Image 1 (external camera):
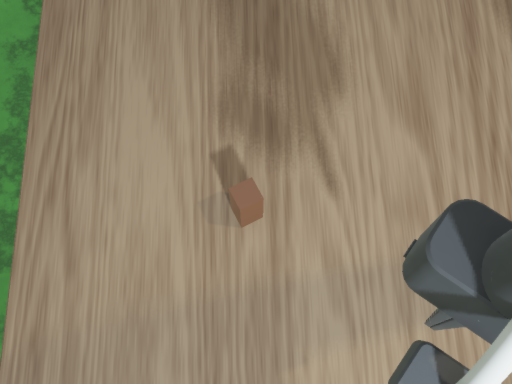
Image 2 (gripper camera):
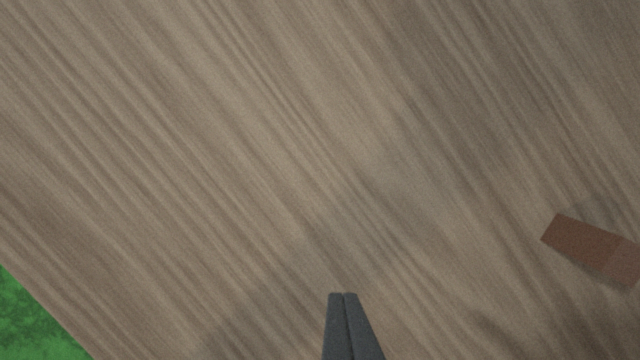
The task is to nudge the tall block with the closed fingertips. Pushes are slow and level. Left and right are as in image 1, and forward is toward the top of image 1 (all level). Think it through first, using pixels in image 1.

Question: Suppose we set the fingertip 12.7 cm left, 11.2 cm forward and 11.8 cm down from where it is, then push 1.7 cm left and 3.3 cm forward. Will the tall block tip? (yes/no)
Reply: Center of mass: (246, 203)
Path: (264, 230) to (248, 200)
The push is 5.8 cm up, and the edge of the base is 1.4 cm past the center of mass.
Tipping takes table friction over about 0.2, and most tables have more.
Answer: yes
